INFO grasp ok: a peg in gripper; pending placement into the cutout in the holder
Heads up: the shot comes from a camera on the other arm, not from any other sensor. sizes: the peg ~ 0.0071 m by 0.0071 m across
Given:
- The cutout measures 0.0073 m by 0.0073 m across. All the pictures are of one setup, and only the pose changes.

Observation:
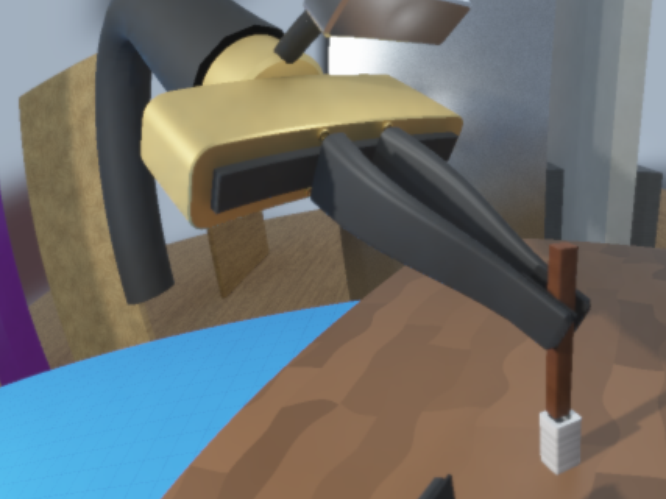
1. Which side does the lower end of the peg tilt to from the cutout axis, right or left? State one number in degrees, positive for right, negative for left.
-1

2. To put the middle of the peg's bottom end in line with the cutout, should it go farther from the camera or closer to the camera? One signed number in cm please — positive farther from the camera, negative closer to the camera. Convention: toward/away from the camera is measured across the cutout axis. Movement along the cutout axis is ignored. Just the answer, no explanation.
-0.1

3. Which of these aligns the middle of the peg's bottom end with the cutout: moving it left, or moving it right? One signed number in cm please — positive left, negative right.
-0.1

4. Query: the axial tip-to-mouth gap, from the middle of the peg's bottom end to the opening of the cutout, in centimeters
0.1

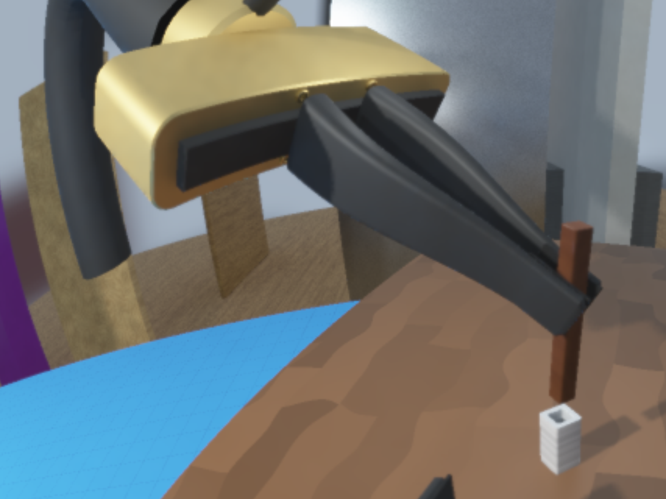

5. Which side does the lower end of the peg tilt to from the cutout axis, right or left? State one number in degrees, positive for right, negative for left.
-3

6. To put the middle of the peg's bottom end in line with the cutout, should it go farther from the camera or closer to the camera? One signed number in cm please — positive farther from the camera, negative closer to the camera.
0.2

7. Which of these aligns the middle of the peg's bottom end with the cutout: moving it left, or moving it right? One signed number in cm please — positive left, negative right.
0.0

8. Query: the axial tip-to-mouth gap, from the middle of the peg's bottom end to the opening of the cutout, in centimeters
1.0
